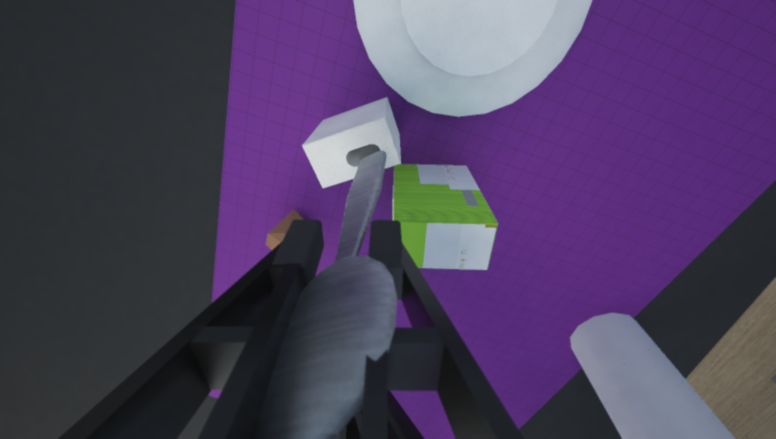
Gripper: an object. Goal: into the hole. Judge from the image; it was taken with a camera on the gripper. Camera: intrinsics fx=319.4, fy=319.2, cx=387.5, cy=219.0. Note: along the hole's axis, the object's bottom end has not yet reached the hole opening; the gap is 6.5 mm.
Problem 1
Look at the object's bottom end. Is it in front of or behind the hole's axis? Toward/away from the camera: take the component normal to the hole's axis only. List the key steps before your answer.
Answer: Leading end at [374, 156], hole at [363, 155]
Gap along the axis ≈ 6.5 mm
Pushed straight in, it lands at [374, 151]
Its miss has a component of 6.6 px toward the viewer
Scale that way ≈ 2.07 px/mm
Offset = 6.6 / 2.07 = 3.2 mm
Final answer: In front
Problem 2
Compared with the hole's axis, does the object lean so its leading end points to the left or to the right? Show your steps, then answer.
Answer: Leading end at [374, 156]
50 mm back along its center line: [359, 208]
If it were straight, that would be at [365, 209]
The difference has a component of 5.5 px to the left
At about 3.23 px/mm, that's 5.5 / 3.23 = 1.7 mm
Its rear end leans asin(1.7 / 50) = 2° that way, so its leading end points to the right
Final answer: Right
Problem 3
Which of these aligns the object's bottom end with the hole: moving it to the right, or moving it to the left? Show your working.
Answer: Leading end at [374, 156], hole at [363, 155]
Gap along the axis ≈ 6.5 mm
Pushed straight in, it lands at [374, 151]
Its miss has a component of 10.3 px to the right
Scale that way ≈ 2.16 px/mm
Offset = 10.3 / 2.16 = 4.8 mm
Final answer: Left
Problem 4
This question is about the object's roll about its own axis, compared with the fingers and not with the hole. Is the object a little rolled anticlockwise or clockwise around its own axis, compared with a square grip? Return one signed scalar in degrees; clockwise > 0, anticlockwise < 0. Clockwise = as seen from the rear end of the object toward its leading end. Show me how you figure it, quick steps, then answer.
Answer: Across its leading end, its midline runs from [366, 159] to [381, 152]
Square in the fingers, that would run from [365, 155] to [382, 156]
So it's rolled about 26° anticlockwise
Final answer: -26
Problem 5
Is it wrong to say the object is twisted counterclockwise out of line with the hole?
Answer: No
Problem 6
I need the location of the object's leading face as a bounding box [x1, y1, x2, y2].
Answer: [366, 151, 381, 160]
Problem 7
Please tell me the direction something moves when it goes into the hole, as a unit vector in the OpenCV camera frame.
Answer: [0.02, -0.50, 0.86]
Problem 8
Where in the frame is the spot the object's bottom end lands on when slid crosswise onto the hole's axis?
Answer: [362, 160]
